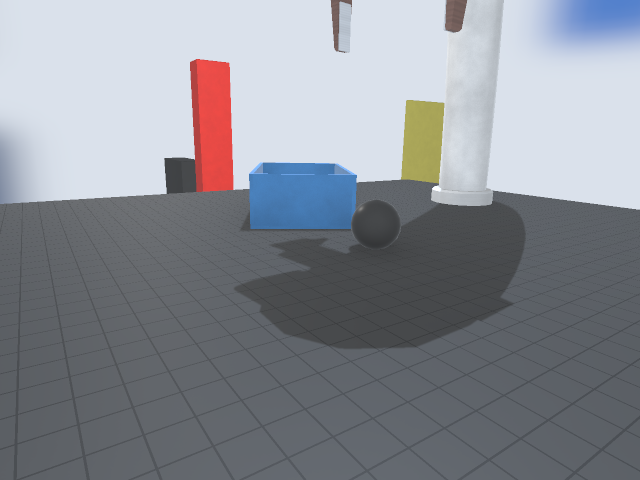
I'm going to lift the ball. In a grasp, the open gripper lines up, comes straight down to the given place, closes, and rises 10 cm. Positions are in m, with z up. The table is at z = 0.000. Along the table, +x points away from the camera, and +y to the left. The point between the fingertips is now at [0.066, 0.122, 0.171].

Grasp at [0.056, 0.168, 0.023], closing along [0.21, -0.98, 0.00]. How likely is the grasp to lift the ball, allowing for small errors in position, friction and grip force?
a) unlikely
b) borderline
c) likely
a
